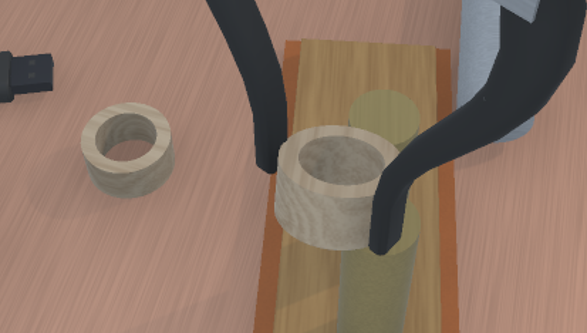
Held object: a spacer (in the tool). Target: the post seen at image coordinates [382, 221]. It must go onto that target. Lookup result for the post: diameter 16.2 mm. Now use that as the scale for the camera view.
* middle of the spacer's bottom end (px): (335, 211)
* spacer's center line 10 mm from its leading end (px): (340, 171)
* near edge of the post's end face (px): (379, 255)
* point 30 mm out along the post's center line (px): (392, 134)
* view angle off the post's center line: 32 degrees
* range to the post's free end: 20.9 cm
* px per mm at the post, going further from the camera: 4.1
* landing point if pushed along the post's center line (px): (335, 223)
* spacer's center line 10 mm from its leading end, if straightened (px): (336, 184)
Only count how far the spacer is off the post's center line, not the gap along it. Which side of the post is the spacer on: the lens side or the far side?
the lens side
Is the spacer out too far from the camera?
No
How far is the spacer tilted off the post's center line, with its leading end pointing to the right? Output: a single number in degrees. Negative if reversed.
-2
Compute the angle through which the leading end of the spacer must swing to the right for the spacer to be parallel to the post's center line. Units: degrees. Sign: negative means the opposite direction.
2
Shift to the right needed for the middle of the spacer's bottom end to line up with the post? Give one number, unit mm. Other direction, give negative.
9.8
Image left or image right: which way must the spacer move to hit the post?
Image right
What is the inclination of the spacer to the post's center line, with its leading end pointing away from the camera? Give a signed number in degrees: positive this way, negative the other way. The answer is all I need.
-20
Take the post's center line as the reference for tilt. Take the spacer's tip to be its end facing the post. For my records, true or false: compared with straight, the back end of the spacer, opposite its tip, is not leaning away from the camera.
False
